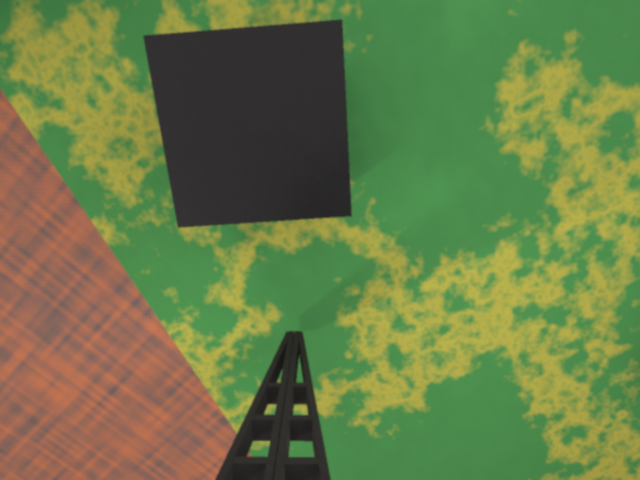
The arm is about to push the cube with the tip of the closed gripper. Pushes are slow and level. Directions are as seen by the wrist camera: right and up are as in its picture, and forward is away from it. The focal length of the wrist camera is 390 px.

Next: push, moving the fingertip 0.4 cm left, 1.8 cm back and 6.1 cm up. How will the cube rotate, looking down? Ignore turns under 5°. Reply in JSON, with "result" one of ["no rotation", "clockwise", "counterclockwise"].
{"result": "no rotation"}
